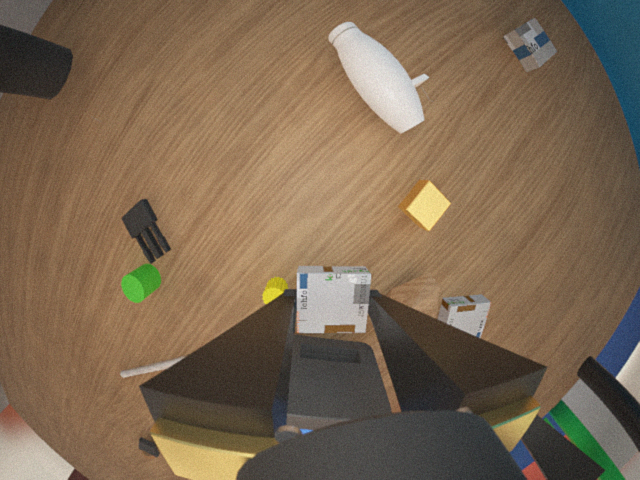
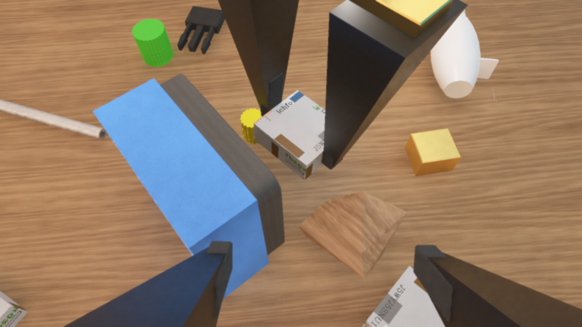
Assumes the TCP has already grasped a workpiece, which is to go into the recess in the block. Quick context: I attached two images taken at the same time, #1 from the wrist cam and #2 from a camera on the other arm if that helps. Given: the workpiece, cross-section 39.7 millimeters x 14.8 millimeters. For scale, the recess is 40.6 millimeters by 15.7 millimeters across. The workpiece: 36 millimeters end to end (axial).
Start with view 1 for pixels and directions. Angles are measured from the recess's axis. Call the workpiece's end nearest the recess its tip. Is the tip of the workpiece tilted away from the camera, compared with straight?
No
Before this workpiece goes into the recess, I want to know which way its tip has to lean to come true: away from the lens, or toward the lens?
Away from the lens
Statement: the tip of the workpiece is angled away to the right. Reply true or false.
true
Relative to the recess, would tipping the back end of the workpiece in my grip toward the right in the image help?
Yes
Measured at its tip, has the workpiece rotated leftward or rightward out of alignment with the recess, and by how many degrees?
Rightward, 9°
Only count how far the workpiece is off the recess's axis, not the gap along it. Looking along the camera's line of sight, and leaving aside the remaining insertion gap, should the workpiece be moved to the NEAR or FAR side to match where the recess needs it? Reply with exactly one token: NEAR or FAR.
FAR
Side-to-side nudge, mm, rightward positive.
4 mm
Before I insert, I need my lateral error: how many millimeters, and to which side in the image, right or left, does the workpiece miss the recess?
4 mm, left
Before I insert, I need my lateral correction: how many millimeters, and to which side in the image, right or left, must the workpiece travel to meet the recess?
4 mm, right
